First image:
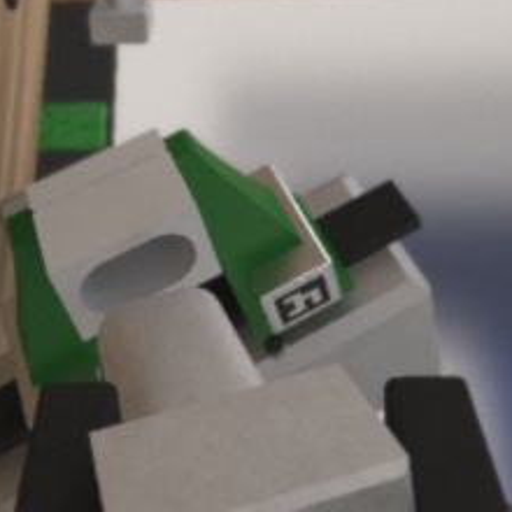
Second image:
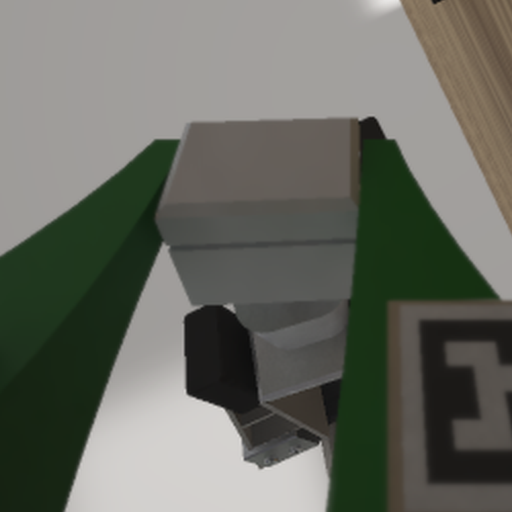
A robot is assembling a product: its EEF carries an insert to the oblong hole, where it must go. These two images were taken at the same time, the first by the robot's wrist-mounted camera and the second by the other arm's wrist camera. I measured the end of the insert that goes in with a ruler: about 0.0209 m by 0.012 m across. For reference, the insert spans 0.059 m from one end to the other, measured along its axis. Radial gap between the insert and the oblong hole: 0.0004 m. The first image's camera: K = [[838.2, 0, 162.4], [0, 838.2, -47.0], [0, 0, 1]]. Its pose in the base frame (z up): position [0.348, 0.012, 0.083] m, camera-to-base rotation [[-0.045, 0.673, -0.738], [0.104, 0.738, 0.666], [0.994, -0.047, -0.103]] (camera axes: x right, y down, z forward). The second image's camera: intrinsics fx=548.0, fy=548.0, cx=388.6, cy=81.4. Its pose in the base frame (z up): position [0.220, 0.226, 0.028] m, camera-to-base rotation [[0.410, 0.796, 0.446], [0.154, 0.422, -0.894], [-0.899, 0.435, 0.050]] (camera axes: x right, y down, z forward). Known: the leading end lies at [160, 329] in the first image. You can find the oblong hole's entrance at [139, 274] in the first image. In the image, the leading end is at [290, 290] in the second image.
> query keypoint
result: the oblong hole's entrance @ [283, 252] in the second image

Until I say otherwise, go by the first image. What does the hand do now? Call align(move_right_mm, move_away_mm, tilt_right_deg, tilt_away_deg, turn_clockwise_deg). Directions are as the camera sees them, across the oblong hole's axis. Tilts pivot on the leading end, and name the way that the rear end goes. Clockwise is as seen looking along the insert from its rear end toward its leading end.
align(0.0, -0.4, 0, 21, -14)

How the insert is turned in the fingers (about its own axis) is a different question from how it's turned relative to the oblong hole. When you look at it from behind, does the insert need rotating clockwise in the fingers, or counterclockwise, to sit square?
clockwise

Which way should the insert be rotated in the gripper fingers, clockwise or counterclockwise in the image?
Clockwise
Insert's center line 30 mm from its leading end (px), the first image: [209, 450]
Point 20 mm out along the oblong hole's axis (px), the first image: [176, 369]
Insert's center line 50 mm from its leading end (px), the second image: [310, 322]
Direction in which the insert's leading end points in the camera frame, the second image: [0.05, -0.50, -0.87]
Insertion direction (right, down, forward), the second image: [0.01, -0.77, -0.64]
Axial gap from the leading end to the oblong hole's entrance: 12.0 mm
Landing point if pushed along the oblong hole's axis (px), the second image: [283, 253]
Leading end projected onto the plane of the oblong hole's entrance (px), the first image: [139, 275]
